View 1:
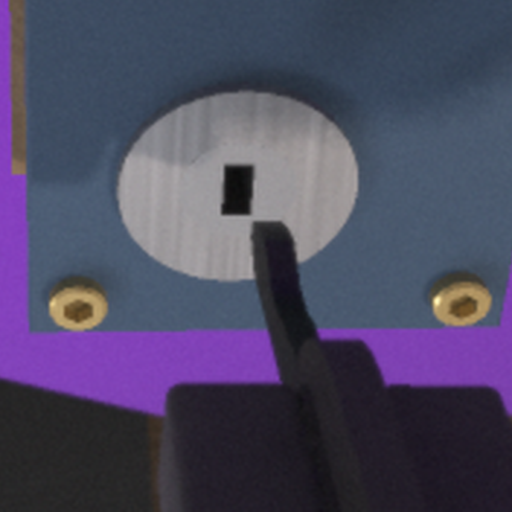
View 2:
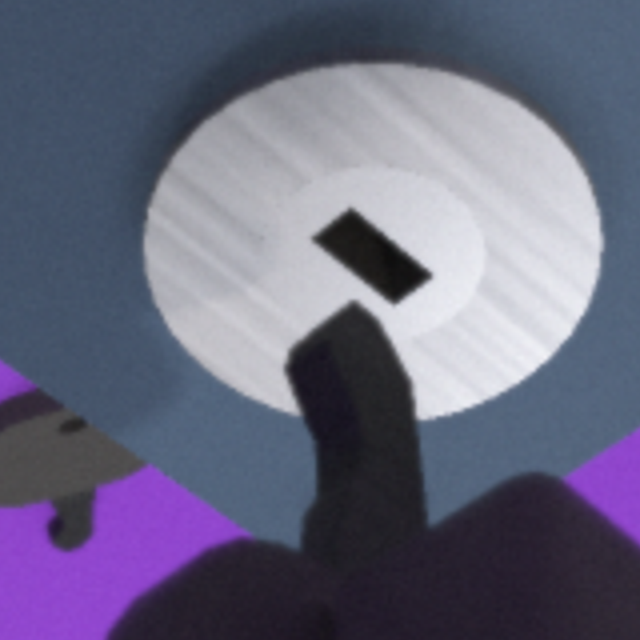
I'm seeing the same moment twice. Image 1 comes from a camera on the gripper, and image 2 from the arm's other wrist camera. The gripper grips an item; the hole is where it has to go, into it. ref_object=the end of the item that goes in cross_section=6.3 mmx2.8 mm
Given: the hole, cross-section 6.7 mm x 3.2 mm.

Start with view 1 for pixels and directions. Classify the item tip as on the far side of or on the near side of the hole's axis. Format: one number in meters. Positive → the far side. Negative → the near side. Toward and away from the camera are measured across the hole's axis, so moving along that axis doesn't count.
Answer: -0.0029

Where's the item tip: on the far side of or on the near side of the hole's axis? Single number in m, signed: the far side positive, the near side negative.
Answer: -0.0029

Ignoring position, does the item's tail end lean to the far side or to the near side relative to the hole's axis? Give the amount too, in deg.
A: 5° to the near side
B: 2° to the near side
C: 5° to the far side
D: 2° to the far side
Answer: D
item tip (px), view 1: [265, 228]
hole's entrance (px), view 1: [237, 189]
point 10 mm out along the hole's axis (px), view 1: [253, 259]
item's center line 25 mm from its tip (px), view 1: [326, 454]
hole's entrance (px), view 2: [373, 257]
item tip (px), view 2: [346, 324]
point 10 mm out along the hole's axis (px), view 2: [375, 379]
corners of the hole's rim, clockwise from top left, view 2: [309, 238], [351, 205], [435, 275], [394, 306]
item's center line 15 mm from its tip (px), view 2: [360, 550]
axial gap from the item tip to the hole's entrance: 0.0093 m
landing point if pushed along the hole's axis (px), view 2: [346, 212]
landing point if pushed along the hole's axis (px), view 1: [250, 165]

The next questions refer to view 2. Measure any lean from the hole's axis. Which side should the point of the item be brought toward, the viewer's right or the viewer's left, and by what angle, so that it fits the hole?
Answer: The viewer's right, 2°

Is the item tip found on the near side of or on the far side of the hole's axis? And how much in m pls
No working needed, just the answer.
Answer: near side, 0.0031 m

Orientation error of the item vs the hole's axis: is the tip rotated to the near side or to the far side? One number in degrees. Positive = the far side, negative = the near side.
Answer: 0
